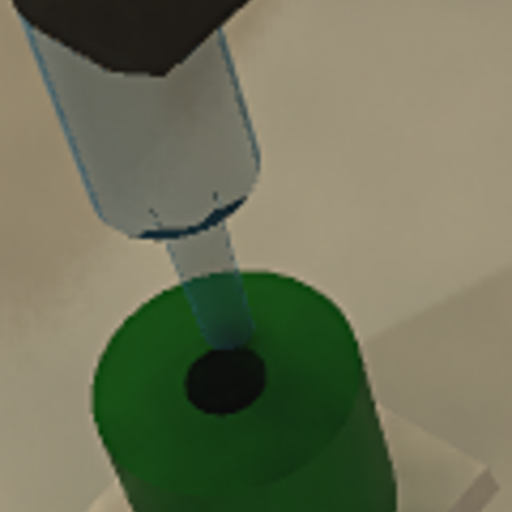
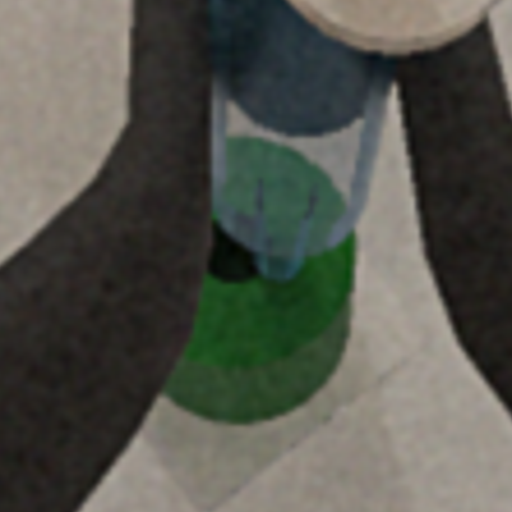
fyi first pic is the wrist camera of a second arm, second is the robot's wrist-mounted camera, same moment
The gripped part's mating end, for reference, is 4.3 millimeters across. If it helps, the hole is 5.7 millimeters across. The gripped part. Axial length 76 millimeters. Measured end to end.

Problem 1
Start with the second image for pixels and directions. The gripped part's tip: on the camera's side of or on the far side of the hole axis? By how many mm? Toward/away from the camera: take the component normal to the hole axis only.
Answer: Camera's side, 1 mm
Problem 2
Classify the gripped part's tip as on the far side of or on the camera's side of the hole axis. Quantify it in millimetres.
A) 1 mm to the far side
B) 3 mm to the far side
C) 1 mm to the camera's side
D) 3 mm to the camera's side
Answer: C
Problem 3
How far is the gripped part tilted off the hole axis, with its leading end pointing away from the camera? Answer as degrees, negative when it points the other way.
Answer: 0
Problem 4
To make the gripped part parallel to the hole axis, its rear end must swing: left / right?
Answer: Left
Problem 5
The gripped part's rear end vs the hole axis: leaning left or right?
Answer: Right
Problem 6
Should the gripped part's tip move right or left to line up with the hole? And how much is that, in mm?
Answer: Left, 3 mm
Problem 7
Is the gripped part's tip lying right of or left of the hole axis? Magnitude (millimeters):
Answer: Right, 3 mm
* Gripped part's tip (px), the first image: (228, 330)
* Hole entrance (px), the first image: (225, 380)
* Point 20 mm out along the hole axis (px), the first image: (159, 196)
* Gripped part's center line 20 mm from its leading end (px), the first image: (160, 133)
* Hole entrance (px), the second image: (234, 248)
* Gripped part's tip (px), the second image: (278, 258)
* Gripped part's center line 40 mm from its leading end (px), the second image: (305, 32)
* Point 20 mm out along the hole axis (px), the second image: (228, 149)
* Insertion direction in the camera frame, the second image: [0.04, 0.50, 0.86]
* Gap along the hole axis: 1 mm
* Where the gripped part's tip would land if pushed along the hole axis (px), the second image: (278, 262)
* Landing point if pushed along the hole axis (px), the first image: (231, 337)
